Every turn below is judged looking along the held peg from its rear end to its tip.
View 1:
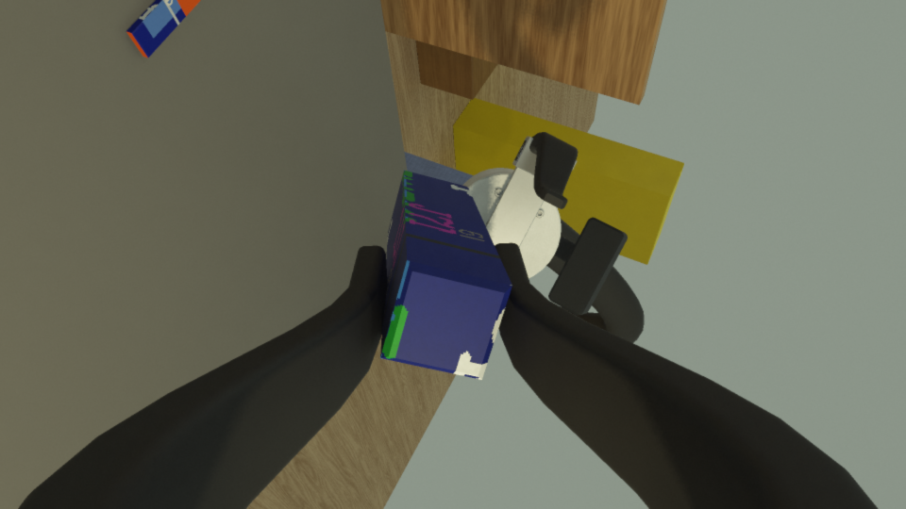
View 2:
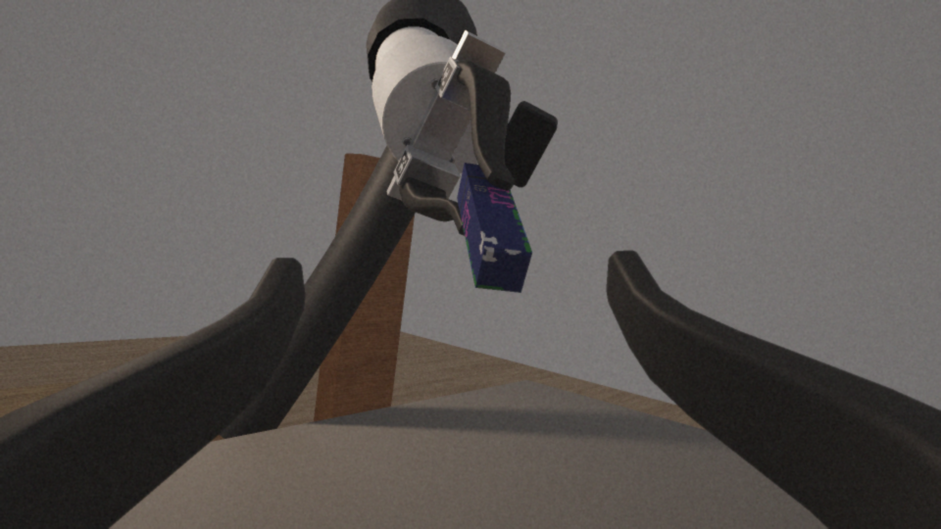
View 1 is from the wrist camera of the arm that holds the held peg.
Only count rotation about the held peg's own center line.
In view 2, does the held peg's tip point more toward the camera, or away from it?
Toward

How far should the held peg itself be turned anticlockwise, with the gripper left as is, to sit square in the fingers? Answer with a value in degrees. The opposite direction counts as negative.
16
